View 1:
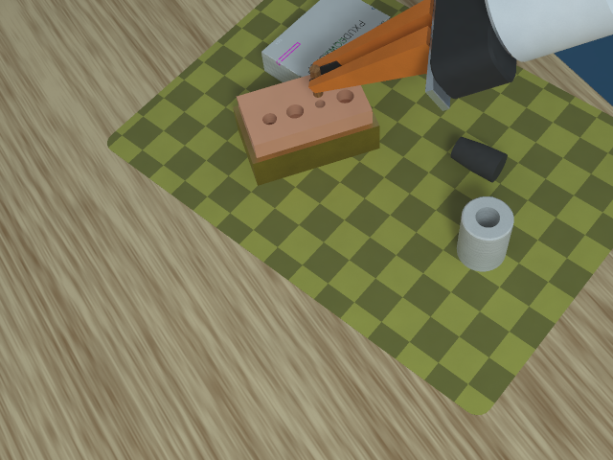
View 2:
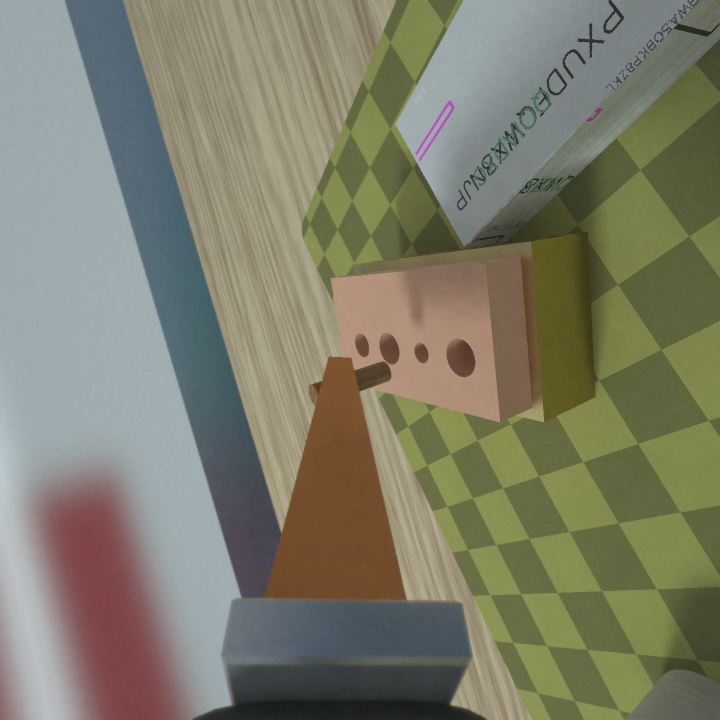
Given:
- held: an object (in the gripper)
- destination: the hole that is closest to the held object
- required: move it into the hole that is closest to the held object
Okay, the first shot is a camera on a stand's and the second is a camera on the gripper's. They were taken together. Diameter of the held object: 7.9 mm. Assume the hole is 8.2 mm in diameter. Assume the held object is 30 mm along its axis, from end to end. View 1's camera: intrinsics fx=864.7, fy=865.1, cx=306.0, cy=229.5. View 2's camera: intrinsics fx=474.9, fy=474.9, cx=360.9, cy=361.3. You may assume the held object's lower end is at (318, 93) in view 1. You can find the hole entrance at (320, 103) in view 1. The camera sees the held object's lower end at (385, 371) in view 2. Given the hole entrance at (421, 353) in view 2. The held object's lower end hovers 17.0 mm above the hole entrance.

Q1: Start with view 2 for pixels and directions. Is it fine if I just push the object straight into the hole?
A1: Not yet. Tilt the object's rear end 2.3 deg towards the camera, pivoting on its tip. Move the object 0.003 m up in the image and 0.002 m towards the camera. Then guide it straight in.
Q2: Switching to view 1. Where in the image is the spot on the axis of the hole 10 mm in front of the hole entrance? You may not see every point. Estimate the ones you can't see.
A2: (319, 95)
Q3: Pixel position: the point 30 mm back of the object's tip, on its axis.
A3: (314, 68)
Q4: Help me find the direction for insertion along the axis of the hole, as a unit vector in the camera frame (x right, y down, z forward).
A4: [0.07, 0.51, 0.86]
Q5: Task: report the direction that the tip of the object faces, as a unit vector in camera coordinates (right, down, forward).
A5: [0.10, 0.47, 0.87]
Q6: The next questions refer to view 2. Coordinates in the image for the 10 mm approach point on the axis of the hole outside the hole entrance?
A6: (401, 359)
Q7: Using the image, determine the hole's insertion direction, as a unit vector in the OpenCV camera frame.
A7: [0.82, -0.24, 0.51]
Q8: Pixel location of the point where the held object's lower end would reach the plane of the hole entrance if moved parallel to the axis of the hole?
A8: (419, 360)
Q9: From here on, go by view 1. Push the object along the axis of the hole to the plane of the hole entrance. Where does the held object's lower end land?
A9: (319, 107)
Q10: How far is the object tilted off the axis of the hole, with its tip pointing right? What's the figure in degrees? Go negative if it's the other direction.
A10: 1.4
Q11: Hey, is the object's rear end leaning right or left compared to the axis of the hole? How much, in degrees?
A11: Left, 1.4 deg
